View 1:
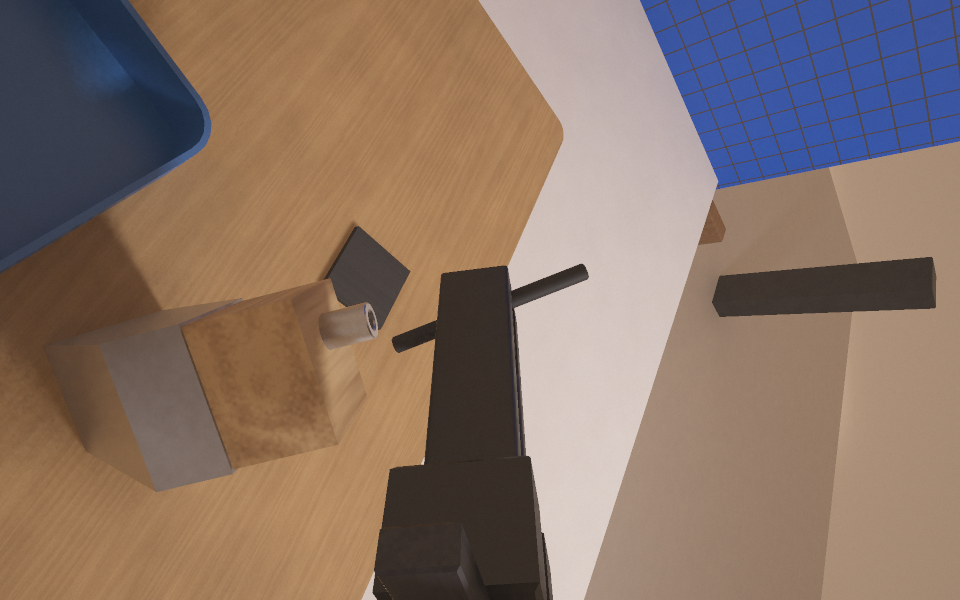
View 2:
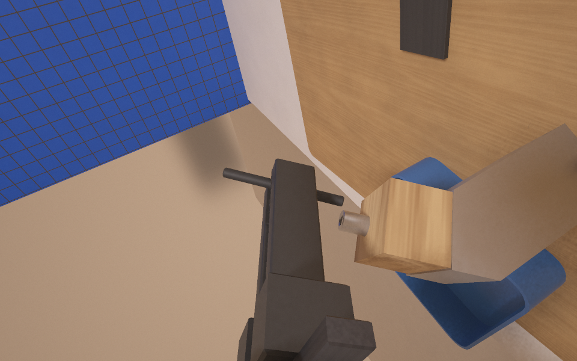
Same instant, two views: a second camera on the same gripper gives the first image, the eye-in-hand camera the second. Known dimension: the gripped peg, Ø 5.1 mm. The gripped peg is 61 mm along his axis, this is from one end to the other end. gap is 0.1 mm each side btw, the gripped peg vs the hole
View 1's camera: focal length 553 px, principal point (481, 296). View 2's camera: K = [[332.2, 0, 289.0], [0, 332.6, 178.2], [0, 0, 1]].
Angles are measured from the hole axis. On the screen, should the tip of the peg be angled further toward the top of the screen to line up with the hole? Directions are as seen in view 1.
Yes

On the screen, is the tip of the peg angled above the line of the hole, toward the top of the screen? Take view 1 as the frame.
No

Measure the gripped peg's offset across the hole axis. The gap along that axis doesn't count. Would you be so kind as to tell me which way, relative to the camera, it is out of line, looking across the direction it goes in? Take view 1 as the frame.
Away from the camera

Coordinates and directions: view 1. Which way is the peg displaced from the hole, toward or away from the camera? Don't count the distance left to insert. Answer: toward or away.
away

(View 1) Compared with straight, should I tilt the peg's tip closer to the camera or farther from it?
Farther from the camera.

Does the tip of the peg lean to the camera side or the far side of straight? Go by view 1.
It leans to the camera side, by 2°.

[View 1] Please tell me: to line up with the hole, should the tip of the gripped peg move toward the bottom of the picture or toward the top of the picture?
Up
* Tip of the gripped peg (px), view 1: (394, 345)
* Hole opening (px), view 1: (372, 320)
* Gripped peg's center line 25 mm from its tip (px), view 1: (472, 315)
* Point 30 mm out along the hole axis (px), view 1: (474, 294)
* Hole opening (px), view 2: (340, 220)
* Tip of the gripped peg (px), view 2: (343, 201)
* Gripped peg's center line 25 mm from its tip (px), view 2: (293, 189)
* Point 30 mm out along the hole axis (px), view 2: (283, 207)
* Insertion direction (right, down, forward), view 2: [0.97, 0.23, 0.05]
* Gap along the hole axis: 2.5 mm
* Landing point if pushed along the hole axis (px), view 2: (348, 202)
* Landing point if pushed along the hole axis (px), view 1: (386, 347)
